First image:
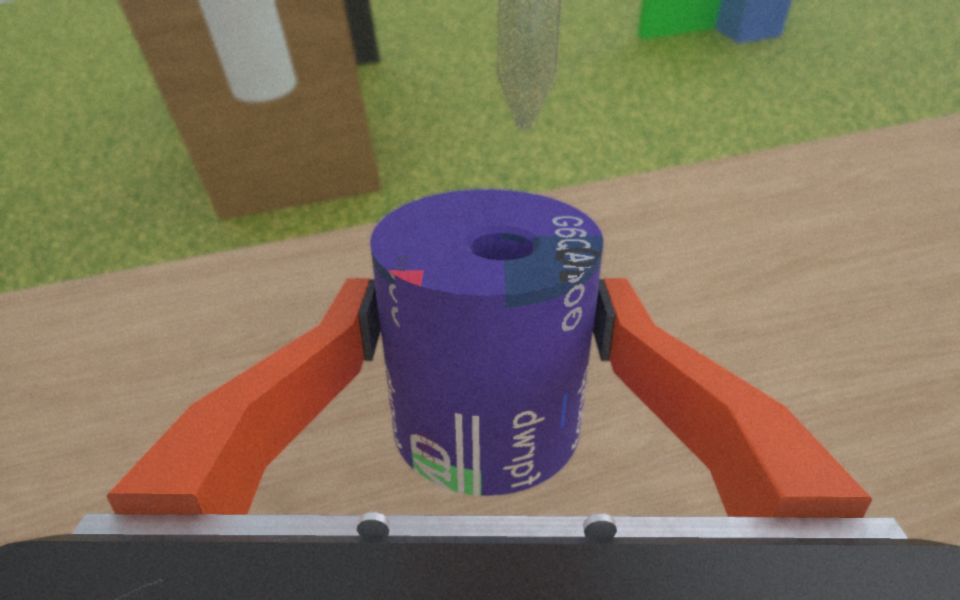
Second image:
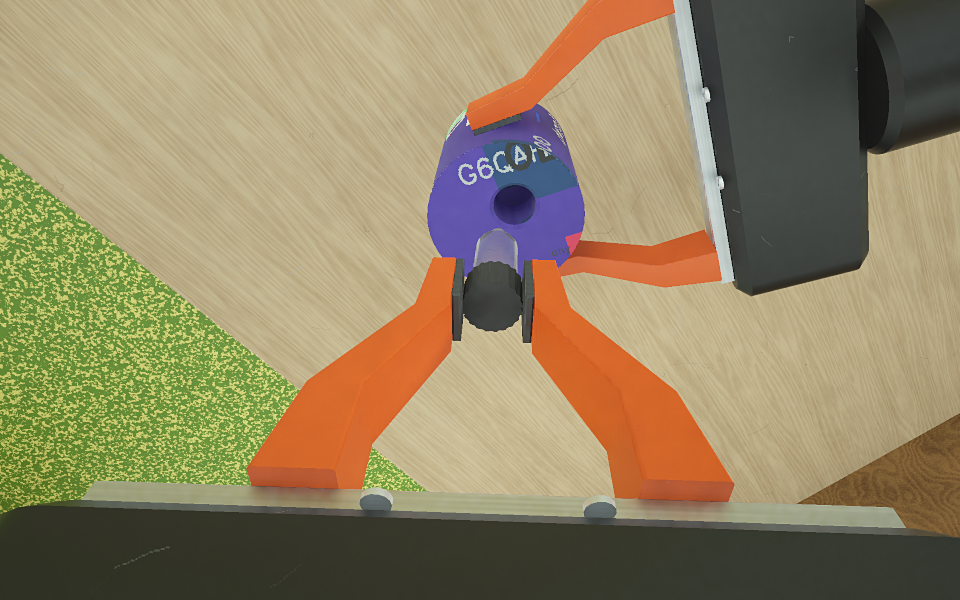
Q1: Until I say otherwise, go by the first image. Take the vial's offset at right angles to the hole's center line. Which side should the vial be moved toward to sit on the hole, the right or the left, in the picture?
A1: left

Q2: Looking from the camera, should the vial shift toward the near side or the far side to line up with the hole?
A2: Near side

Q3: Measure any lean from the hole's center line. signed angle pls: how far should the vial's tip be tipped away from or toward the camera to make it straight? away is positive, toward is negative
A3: +2°
